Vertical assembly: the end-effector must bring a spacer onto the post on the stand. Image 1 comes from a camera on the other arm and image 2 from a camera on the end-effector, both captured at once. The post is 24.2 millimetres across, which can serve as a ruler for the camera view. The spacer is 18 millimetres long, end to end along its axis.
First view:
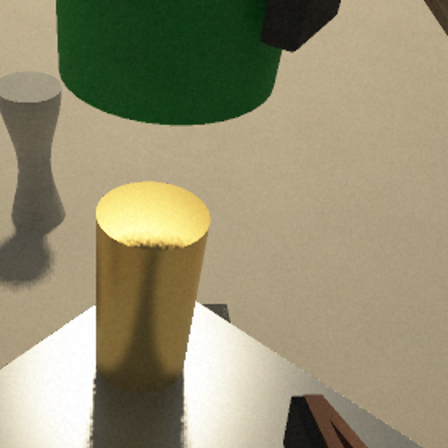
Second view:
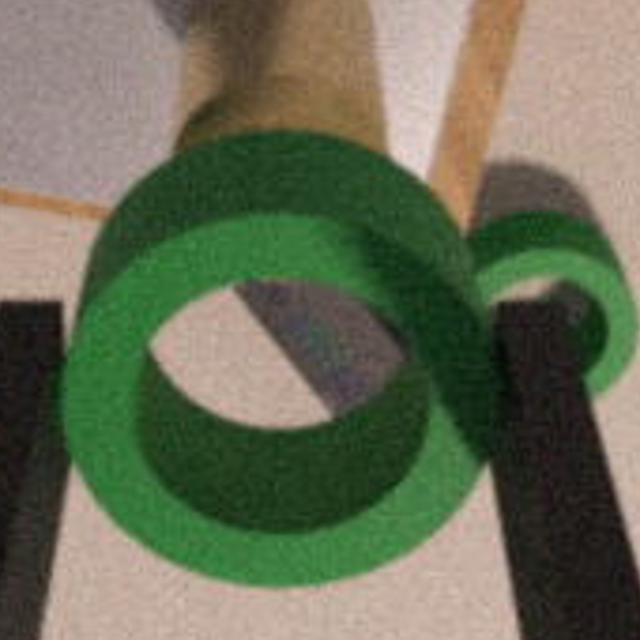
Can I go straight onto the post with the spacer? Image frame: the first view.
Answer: Yes. It's lined up and straight, so slide it straight on.

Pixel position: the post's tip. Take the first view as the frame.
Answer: (153, 214)

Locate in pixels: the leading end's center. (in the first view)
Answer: (166, 72)

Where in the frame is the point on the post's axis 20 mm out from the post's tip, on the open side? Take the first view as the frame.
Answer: (161, 122)

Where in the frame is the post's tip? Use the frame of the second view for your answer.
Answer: (280, 180)

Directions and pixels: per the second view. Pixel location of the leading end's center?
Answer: (280, 311)

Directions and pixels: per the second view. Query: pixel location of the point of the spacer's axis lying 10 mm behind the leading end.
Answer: (280, 365)

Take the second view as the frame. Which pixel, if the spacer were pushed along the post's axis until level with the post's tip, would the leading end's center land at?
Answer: (280, 181)

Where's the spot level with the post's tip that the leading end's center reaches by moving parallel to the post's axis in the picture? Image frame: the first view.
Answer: (153, 213)
